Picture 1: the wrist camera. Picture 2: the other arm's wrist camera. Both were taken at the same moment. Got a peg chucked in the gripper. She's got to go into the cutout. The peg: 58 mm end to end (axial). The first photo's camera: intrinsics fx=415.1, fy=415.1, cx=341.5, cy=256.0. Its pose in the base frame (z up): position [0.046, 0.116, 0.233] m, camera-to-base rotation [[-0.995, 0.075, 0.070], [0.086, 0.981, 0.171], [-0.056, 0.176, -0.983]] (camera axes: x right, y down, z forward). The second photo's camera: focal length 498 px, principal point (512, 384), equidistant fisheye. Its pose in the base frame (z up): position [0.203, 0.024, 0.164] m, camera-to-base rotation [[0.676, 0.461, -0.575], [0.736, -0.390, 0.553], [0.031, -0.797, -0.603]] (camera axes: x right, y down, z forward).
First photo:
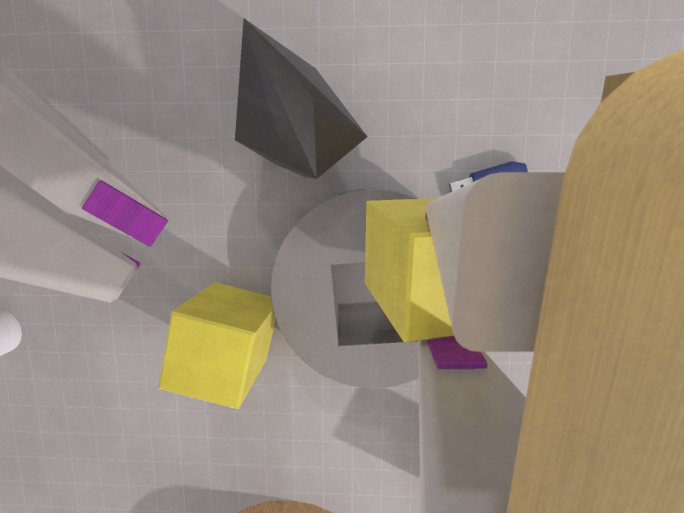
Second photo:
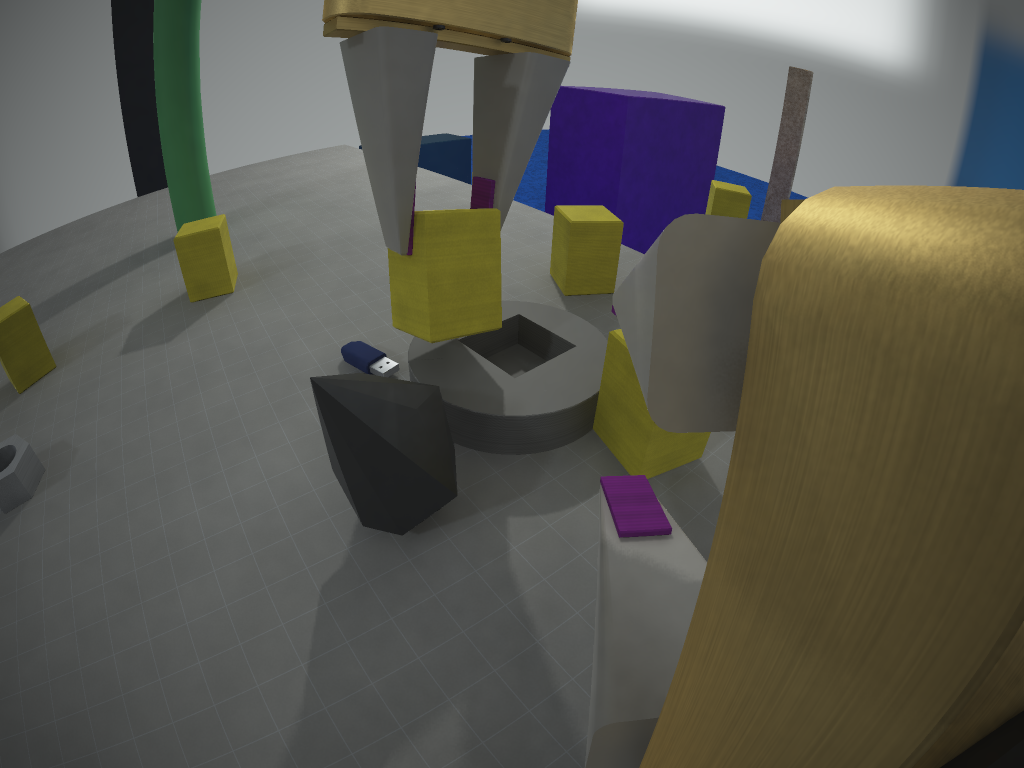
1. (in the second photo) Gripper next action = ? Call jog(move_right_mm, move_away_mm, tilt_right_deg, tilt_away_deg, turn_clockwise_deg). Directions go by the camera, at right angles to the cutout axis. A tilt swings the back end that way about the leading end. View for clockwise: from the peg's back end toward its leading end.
jog(36.1, 9.9, 1, -17, -4)
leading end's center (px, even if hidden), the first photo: (405, 240)
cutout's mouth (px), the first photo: (376, 303)
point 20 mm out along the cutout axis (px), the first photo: (378, 315)
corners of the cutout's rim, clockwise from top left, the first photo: (330, 264), (417, 258), (422, 341), (338, 346)
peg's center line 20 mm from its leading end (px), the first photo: (421, 253)
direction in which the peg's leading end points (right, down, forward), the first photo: [-0.19, -0.31, 0.93]
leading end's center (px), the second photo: (446, 328)
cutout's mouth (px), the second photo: (517, 342)
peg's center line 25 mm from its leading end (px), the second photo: (443, 278)
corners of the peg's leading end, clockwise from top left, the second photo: (396, 328), (457, 316), (498, 329), (431, 343)
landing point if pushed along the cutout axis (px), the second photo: (447, 353)
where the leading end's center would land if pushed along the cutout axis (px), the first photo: (402, 236)
